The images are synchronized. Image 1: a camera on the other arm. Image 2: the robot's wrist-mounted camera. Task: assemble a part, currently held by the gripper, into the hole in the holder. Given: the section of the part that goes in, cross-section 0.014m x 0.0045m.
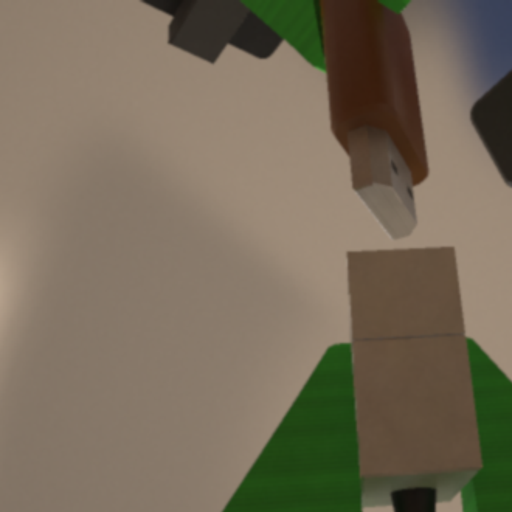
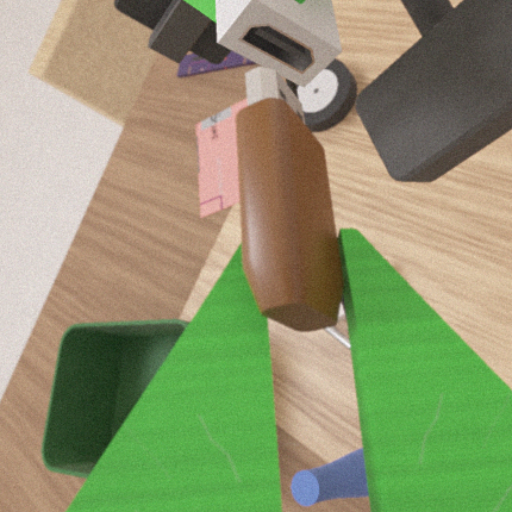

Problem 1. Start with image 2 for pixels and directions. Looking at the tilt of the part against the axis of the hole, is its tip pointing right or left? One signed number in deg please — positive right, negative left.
1
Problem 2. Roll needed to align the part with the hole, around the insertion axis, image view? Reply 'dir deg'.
ccw 23
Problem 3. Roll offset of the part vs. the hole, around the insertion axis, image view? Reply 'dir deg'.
cw 23
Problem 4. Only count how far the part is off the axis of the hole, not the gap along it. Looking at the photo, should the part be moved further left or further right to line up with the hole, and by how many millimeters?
Further right, 1.6 mm
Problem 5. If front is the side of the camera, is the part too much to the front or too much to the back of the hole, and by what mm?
Too much to the front, 2.1 mm.
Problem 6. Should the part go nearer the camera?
No
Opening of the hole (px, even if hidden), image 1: x=395, y=293
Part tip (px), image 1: x=389, y=213
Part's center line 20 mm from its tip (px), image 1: x=376, y=91
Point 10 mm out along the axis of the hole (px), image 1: x=388, y=221
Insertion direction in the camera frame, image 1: [0.07, 0.94, -0.33]
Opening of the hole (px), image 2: x=281, y=47
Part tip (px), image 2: x=277, y=91
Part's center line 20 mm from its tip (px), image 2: x=287, y=189
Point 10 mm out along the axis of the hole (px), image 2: x=286, y=86
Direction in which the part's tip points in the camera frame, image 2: [-0.09, -0.89, 0.44]
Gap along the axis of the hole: 12.9 mm
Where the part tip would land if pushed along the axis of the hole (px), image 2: x=271, y=39
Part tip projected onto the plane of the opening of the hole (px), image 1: x=397, y=302
